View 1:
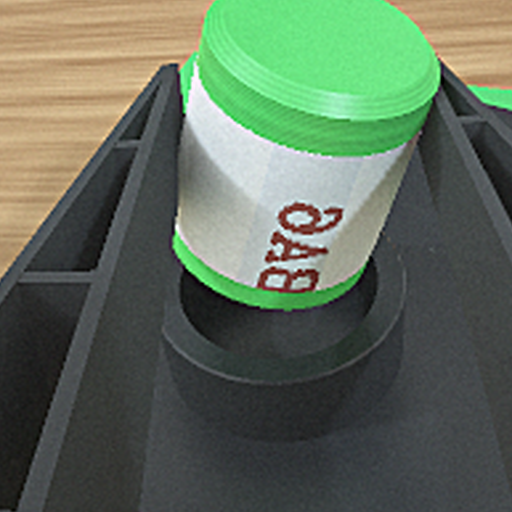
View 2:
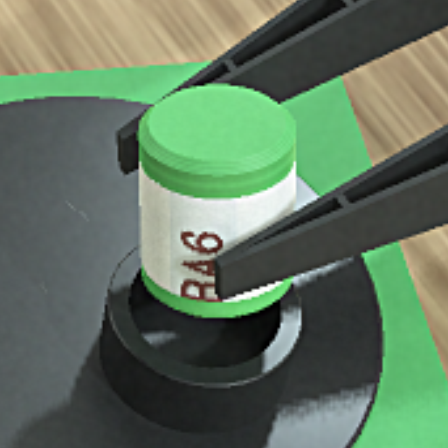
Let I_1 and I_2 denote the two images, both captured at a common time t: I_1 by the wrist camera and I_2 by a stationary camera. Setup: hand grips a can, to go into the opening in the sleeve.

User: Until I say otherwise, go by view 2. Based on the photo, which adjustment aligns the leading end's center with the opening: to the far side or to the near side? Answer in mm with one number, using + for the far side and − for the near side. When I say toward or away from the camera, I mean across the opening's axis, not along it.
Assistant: +0.4

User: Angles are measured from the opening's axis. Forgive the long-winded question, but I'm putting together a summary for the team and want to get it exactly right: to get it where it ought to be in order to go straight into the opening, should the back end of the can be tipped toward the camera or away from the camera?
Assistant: Toward

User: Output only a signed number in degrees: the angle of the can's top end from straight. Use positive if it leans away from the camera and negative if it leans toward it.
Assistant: 13

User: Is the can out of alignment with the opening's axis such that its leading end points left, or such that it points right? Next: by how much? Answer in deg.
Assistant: right, 10°

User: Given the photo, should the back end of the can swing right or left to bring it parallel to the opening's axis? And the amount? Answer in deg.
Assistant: right, 10°

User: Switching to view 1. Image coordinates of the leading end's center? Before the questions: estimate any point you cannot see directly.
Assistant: (266, 238)

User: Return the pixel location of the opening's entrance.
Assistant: (278, 280)

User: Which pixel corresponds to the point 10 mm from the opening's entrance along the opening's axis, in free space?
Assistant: (273, 237)

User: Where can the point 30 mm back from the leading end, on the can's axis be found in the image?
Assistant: (313, 81)

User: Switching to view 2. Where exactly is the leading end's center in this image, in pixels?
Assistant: (217, 277)

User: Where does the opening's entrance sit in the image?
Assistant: (205, 305)

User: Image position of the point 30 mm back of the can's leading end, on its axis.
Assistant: (217, 156)

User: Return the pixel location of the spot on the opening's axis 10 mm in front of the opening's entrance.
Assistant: (211, 275)

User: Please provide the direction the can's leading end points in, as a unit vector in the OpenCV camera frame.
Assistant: [0.06, 0.84, 0.54]

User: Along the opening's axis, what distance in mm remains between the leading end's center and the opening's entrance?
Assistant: 10.3 mm

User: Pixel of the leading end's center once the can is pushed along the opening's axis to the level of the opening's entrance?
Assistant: (210, 308)

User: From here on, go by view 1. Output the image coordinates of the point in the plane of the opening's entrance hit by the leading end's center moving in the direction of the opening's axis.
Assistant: (271, 283)

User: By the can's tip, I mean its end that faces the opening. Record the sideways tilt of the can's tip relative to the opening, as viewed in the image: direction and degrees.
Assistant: Left, 16°

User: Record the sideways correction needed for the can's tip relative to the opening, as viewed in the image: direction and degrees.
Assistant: Right, 16°
